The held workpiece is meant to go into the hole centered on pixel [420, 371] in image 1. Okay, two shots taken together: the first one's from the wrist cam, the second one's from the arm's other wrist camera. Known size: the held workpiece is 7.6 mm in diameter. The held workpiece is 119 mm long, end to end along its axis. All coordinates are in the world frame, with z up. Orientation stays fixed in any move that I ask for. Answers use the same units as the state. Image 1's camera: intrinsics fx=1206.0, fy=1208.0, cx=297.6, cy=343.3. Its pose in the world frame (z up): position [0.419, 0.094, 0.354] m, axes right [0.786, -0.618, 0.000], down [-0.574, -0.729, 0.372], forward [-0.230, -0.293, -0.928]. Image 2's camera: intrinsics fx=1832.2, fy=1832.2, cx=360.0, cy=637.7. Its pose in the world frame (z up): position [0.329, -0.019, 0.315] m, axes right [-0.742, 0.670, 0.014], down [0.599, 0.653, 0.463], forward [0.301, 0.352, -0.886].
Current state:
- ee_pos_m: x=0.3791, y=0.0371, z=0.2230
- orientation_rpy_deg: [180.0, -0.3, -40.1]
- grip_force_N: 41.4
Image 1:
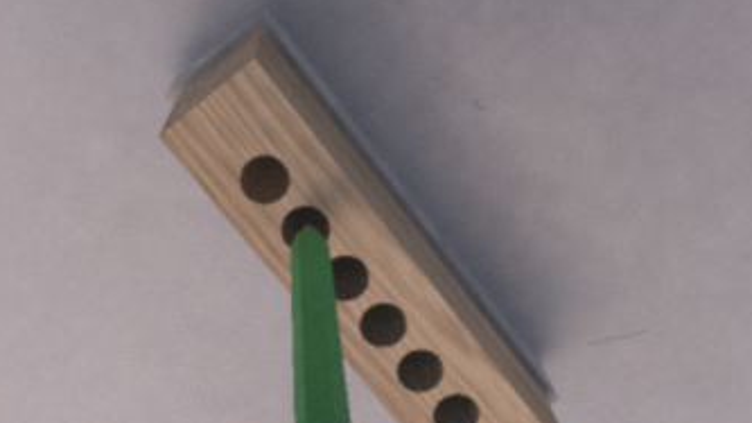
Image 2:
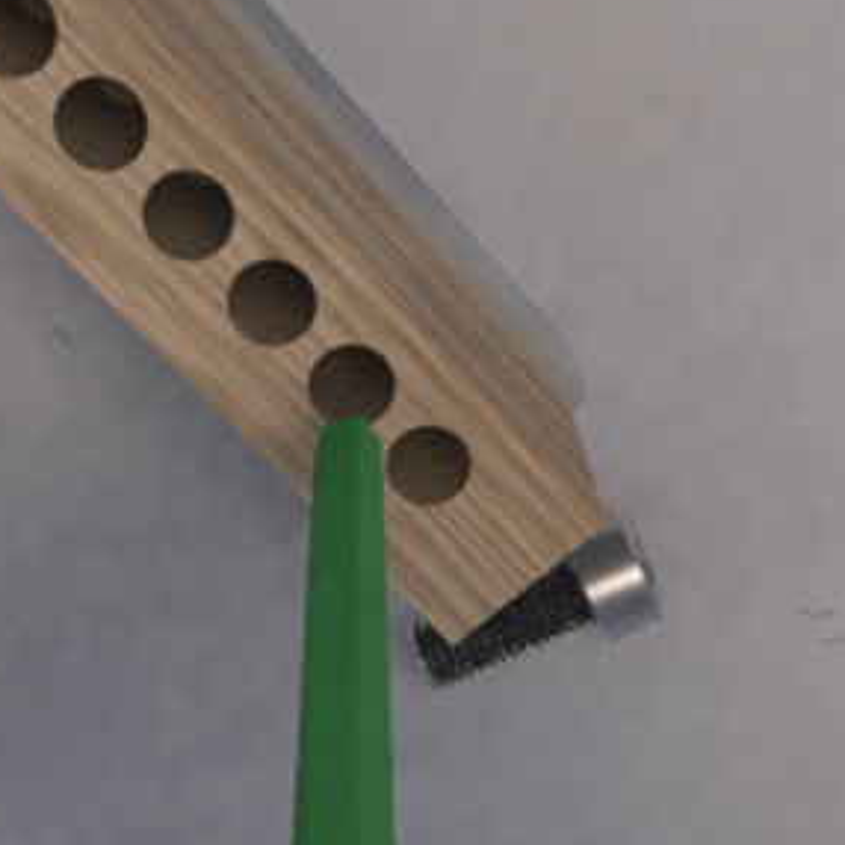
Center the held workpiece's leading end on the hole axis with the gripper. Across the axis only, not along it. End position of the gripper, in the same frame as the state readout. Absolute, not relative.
x=0.3779, y=-0.0041, z=0.2230
